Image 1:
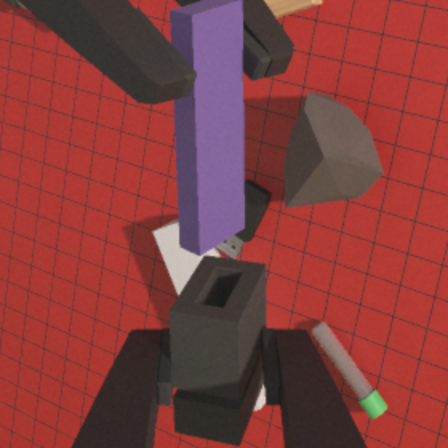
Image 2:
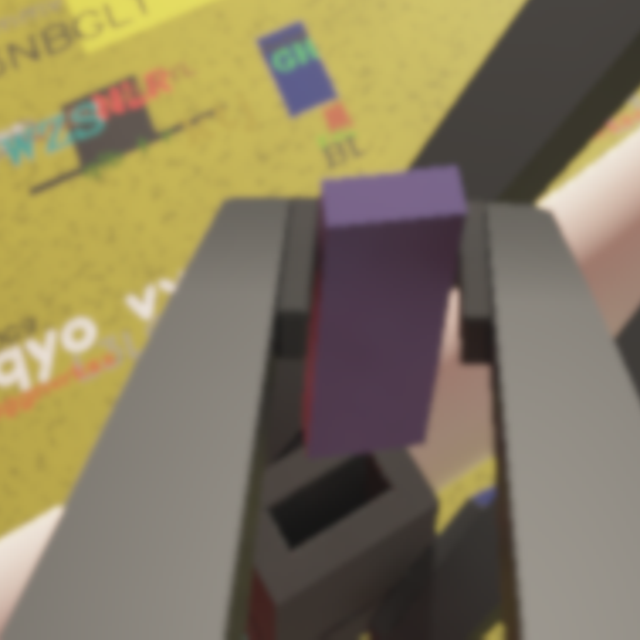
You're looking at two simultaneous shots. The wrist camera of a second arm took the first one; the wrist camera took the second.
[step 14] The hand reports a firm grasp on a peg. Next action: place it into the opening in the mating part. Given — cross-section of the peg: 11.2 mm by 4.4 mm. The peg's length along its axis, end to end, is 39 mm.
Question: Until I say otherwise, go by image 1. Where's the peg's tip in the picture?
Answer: (212, 237)
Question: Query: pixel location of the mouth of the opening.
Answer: (220, 286)
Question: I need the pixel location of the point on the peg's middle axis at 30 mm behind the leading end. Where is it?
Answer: (208, 64)
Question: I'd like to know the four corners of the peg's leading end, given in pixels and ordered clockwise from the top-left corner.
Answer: (179, 247), (224, 219), (244, 228), (199, 256)
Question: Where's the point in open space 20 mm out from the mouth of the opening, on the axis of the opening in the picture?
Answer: (217, 180)
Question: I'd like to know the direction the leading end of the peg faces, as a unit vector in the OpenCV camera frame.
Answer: [0.02, 0.93, 0.36]
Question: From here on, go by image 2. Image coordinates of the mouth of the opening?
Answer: (329, 499)
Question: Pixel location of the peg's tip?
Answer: (363, 429)
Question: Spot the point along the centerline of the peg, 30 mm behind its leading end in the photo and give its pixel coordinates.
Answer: (385, 258)
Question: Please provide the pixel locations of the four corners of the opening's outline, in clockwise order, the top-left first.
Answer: (266, 509), (367, 448), (392, 489), (290, 552)
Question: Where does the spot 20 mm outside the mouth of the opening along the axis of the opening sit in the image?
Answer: (334, 406)
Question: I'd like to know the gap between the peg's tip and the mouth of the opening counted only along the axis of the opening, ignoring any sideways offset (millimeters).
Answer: 11 mm
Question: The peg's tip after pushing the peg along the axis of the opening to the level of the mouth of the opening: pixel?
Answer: (359, 480)
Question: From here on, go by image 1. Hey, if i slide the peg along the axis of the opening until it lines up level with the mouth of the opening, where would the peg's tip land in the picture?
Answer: (214, 297)
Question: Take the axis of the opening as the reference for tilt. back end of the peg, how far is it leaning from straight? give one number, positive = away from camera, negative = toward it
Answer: -2°
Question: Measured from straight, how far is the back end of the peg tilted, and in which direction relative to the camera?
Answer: 2°, toward the camera
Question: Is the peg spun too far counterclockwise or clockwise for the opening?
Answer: Clockwise
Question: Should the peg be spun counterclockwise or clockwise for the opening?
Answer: Counterclockwise
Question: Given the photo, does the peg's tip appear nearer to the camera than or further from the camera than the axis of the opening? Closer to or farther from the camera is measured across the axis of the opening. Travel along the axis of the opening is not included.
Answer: nearer
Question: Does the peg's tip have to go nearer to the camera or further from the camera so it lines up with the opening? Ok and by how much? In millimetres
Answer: further, 3 mm
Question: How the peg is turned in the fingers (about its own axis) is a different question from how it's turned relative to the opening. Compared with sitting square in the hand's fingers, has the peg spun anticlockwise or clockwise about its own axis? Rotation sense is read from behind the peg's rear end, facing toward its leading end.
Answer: anticlockwise
